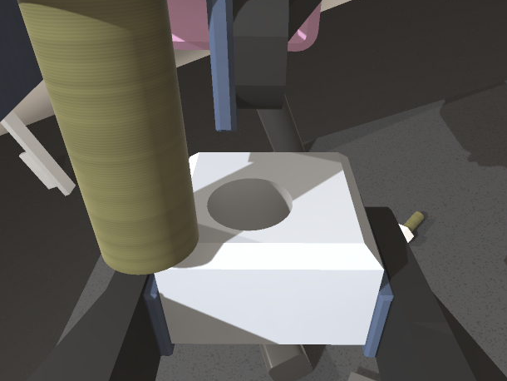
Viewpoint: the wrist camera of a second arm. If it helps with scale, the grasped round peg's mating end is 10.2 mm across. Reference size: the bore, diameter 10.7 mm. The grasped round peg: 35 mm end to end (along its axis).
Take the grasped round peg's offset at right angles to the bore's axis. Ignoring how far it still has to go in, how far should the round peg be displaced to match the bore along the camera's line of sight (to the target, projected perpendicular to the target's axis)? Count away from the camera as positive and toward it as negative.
+5.4 mm
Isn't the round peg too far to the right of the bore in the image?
No
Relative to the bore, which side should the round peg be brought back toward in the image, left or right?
Right
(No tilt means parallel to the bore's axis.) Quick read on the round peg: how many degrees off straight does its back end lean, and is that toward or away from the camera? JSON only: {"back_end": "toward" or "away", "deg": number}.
{"back_end": "away", "deg": 2}
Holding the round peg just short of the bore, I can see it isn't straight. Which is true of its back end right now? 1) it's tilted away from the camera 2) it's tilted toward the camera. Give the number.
1
